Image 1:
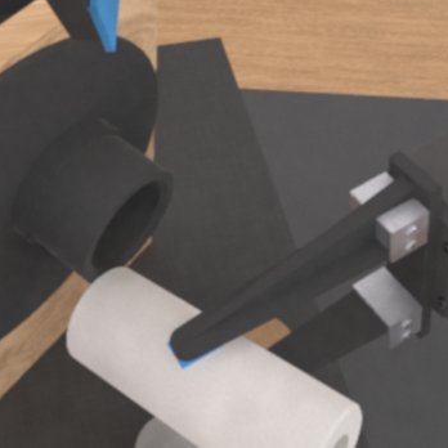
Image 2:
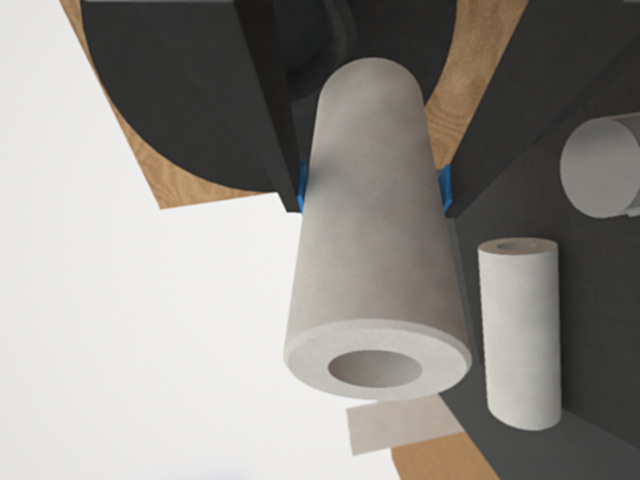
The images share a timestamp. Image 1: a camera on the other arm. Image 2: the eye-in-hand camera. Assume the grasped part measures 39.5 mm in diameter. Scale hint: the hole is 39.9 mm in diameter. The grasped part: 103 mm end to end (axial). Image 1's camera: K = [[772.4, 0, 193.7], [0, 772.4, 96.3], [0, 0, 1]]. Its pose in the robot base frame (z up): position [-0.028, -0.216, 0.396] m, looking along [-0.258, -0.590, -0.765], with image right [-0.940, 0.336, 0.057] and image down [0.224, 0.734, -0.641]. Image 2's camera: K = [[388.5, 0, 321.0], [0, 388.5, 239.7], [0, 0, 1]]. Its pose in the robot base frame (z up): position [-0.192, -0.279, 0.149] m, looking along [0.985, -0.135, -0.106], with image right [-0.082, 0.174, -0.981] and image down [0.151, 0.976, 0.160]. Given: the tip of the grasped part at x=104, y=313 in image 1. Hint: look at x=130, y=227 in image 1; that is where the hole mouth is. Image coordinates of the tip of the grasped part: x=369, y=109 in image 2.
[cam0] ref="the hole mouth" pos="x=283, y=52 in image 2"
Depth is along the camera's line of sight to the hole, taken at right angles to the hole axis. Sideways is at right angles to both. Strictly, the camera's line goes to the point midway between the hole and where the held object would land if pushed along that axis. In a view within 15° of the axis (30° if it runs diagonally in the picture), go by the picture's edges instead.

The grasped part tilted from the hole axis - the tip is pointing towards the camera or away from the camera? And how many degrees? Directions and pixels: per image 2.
6° away
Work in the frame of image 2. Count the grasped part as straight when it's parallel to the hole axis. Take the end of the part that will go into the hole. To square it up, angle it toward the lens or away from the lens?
Toward the lens
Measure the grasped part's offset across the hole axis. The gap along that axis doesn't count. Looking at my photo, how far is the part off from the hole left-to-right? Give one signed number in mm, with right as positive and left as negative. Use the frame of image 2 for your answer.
+21 mm
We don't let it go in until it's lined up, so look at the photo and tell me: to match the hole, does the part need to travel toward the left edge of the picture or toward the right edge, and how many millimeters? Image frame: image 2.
Toward the left edge, 21 mm
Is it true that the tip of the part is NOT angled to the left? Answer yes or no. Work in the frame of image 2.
yes
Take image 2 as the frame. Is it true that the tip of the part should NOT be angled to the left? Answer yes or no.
no
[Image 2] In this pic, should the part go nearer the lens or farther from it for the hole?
Nearer
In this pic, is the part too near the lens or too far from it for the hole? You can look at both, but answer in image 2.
Too far
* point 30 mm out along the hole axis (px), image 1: x=192, y=274
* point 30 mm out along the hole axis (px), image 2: x=296, y=98
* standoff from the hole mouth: 6 mm
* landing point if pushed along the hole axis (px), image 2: x=365, y=101
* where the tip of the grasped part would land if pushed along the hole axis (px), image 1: x=93, y=304
